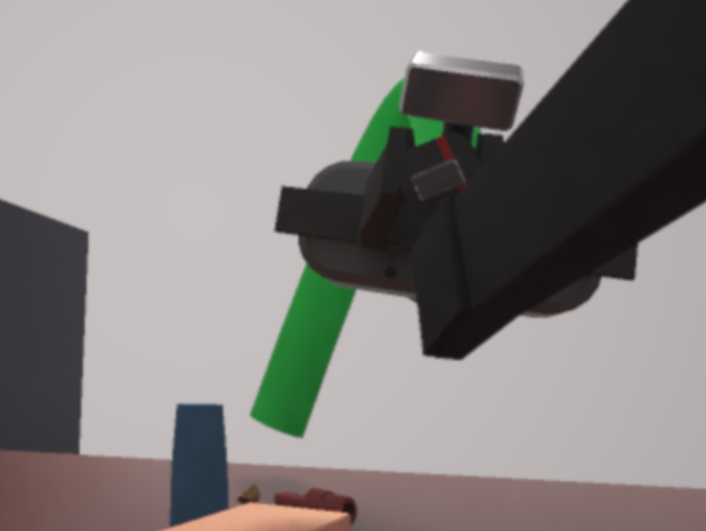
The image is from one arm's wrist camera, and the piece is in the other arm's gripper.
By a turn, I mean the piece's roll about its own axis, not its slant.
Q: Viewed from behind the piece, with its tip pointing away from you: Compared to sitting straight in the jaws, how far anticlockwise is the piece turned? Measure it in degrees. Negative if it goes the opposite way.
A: -29
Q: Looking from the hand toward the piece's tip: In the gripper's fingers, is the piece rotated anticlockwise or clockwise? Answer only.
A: Clockwise
